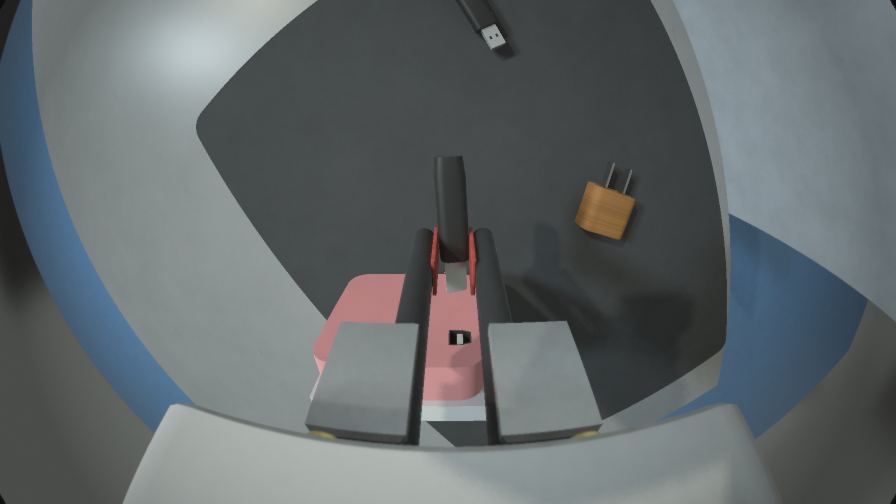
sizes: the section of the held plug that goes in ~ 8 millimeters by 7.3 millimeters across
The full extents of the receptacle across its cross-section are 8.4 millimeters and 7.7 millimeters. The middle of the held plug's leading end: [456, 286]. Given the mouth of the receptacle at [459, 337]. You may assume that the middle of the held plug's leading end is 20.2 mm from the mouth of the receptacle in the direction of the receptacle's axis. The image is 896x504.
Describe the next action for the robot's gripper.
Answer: Tilt the held plug's rear end 3° right and 3° closer to the camera, pivoting on its leading end. Turn it 5° clockwise, as seen from its rear end. Move the held plug 1 mm right and 4 mm closer to the camera. Then guide it straight in.
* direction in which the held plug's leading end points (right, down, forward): [0.07, 0.93, 0.35]
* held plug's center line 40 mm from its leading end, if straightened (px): [455, 176]
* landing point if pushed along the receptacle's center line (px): [456, 330]
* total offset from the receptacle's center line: 4 mm
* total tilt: 4°
